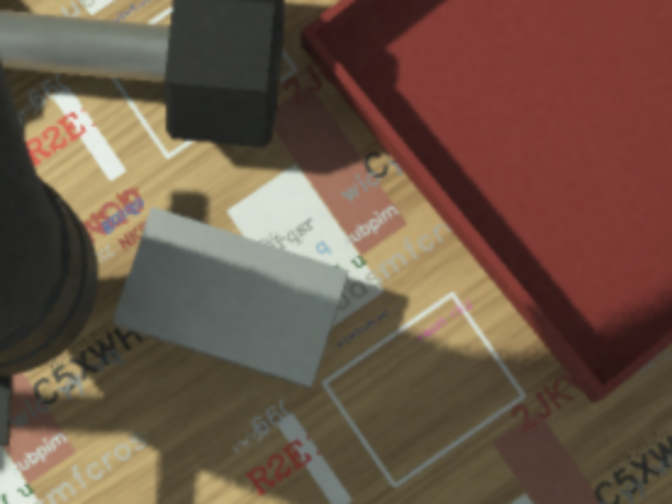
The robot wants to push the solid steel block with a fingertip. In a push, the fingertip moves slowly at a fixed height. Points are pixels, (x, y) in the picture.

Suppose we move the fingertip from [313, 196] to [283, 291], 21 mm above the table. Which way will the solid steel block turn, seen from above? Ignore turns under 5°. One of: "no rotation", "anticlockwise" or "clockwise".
clockwise

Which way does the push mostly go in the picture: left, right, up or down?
down
